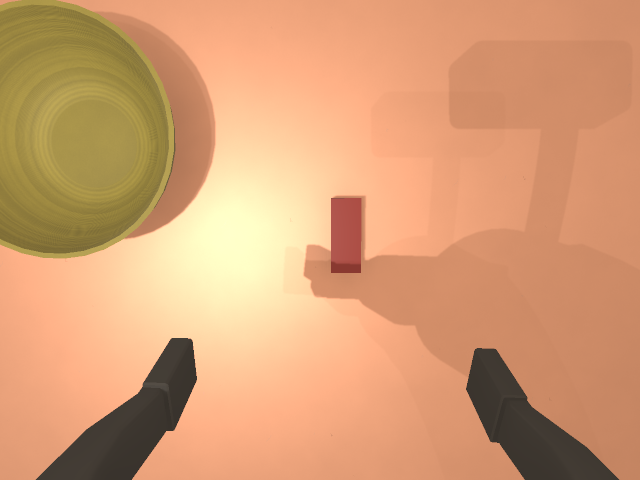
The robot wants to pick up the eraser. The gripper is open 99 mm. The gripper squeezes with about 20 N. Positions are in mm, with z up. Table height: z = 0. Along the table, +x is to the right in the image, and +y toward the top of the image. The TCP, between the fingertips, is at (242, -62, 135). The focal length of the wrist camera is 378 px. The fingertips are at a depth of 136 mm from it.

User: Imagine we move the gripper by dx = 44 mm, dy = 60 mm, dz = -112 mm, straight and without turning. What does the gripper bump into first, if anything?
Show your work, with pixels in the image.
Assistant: Path of the gripper's tip: (332, 364) to (398, 196)
Height above the table: 135 mm to 23 mm
Nothing is in the way.
Answer: Nothing
